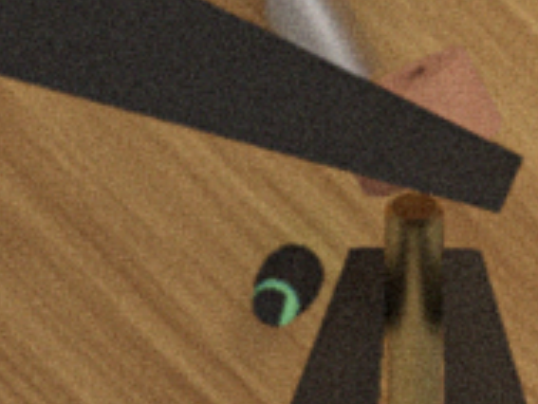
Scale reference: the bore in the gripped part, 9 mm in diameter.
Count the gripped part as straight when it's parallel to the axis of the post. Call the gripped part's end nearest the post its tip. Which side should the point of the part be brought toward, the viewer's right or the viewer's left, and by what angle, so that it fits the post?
The viewer's left, 28.5°
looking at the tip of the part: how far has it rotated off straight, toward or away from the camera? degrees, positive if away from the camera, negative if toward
-18.6°
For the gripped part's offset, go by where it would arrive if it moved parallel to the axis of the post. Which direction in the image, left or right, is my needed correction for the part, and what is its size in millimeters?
Left, 2.3 mm
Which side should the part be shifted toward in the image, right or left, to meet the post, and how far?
Left, 2.3 mm
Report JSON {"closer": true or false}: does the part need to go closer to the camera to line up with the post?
{"closer": false}
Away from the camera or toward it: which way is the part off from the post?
toward
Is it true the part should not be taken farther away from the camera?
No
